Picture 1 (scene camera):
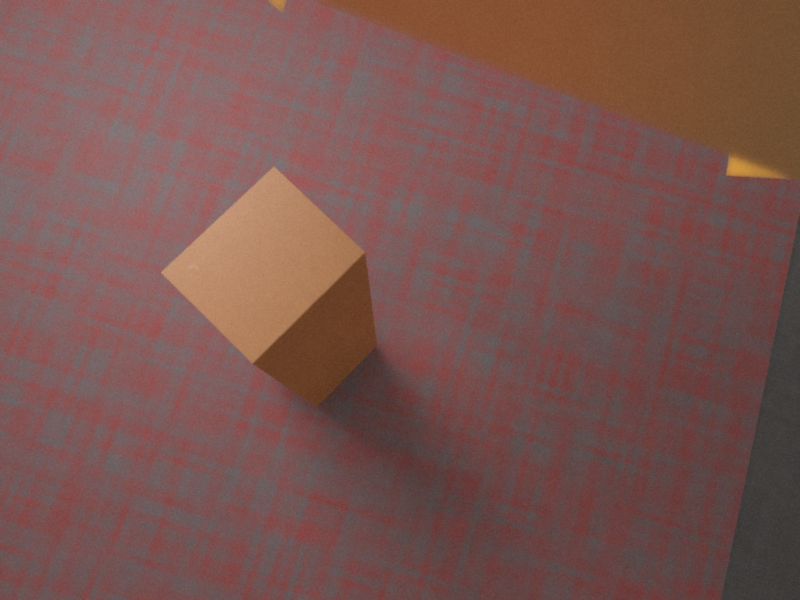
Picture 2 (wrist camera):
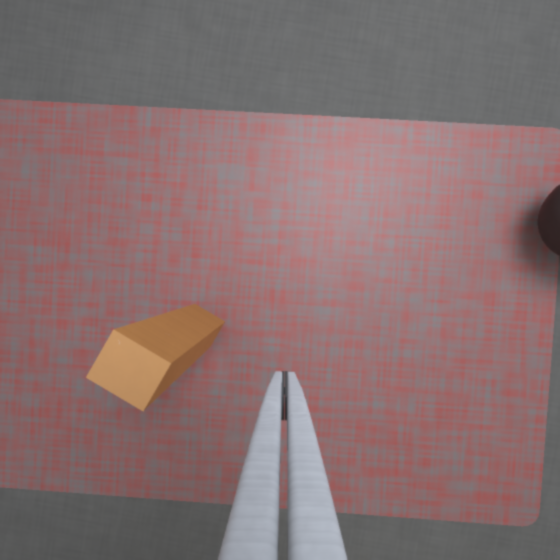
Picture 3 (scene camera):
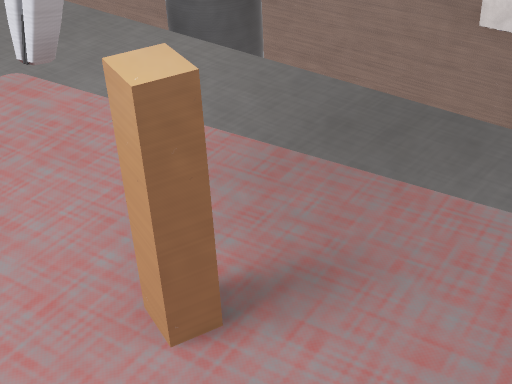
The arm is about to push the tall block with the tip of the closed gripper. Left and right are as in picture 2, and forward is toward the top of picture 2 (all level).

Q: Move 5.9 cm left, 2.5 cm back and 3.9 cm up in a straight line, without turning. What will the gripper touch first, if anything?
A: Nothing
